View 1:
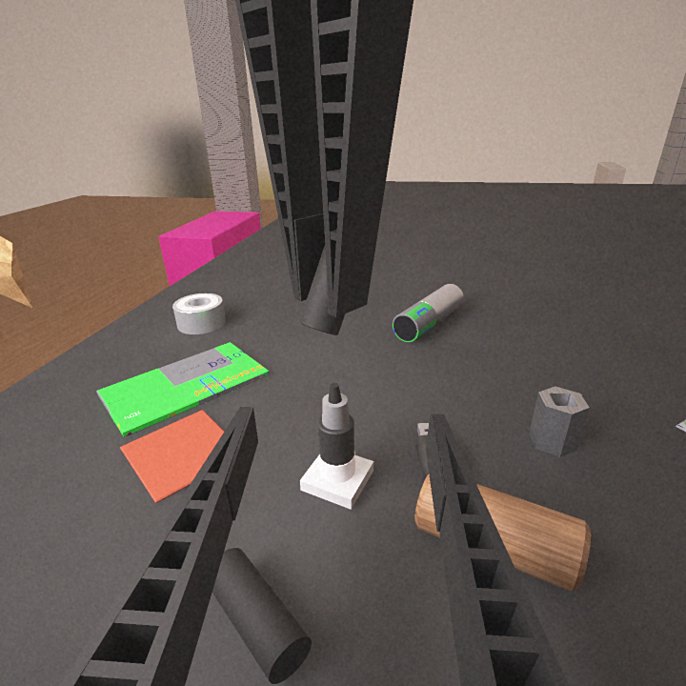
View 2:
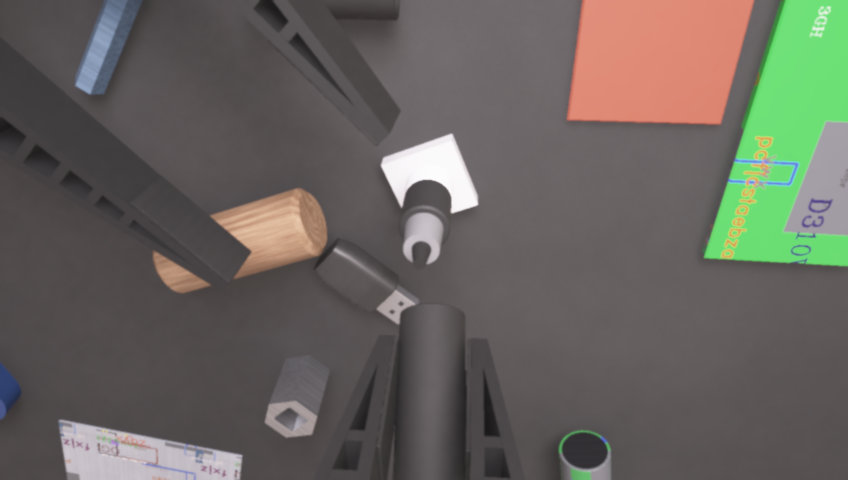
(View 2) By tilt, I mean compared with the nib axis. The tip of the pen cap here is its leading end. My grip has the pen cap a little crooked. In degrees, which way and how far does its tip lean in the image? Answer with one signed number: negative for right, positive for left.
5°

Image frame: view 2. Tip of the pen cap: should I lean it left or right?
Right.

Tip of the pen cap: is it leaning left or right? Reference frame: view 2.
Left.

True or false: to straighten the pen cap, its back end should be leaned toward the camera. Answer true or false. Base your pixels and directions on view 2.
true

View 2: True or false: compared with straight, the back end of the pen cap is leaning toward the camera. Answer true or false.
false

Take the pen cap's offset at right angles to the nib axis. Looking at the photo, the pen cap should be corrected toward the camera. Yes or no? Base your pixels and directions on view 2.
No

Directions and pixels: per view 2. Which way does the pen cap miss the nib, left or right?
right

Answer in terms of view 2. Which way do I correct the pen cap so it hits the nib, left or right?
left

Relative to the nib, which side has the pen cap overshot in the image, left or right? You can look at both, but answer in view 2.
Right
